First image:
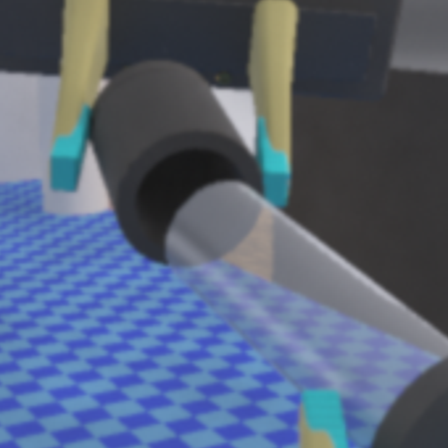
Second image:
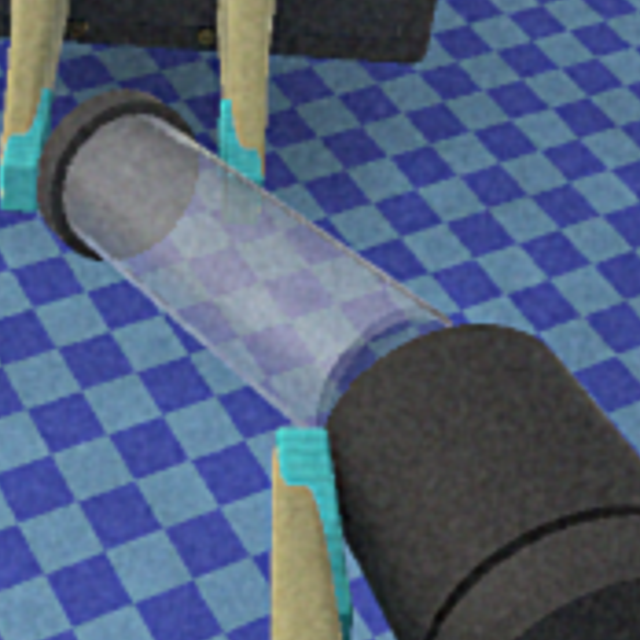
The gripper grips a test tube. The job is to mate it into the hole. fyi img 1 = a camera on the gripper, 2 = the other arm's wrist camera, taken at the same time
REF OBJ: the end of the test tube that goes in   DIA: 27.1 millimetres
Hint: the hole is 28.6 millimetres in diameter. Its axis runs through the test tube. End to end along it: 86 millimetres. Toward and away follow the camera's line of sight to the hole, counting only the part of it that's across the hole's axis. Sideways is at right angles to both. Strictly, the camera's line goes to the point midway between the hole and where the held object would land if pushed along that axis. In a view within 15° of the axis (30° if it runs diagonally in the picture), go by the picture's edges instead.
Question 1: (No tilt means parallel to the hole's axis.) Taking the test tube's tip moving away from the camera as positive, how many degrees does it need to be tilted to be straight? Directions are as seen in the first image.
9°
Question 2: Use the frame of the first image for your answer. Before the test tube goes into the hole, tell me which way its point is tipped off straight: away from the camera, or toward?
Toward
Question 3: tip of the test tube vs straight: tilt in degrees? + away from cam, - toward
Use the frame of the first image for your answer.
-9°
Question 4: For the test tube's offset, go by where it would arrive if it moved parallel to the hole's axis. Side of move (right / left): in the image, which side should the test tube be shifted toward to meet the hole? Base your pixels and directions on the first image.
Left
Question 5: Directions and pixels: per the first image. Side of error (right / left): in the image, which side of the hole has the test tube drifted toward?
Right
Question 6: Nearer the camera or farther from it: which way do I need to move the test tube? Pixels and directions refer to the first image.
Nearer the camera.
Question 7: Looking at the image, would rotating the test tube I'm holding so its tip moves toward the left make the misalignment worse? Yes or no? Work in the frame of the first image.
Yes
